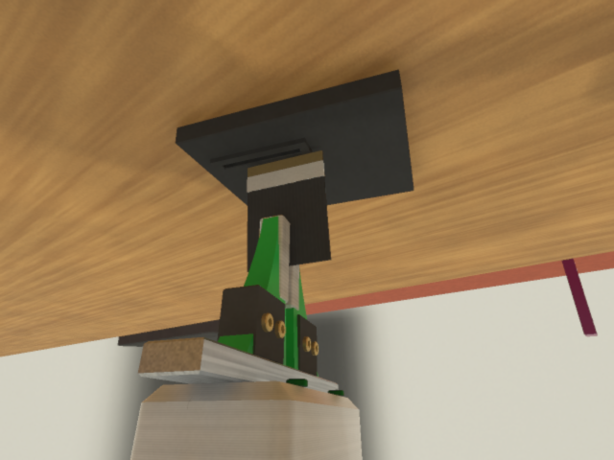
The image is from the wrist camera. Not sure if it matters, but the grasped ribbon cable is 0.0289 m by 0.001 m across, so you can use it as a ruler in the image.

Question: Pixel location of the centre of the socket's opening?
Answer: (260, 159)
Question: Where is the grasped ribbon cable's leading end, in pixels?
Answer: (283, 160)
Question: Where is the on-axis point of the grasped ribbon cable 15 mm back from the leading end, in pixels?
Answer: (285, 197)
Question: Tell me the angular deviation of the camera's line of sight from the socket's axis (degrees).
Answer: 57°
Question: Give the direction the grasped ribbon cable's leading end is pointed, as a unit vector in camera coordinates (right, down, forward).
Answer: [-0.05, -0.93, 0.37]
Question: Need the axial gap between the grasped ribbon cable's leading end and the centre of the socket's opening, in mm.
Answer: 0.5 mm
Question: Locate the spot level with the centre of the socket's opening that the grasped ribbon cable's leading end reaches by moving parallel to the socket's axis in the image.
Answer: (283, 159)
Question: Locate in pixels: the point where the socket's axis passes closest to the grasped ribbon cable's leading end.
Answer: (260, 160)
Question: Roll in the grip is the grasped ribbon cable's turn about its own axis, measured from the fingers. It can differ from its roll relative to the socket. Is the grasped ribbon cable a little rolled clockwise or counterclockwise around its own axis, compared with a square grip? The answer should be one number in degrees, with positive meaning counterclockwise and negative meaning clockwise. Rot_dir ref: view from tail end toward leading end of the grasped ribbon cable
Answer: 0
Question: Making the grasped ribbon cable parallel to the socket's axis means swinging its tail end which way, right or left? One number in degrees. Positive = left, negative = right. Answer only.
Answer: +1
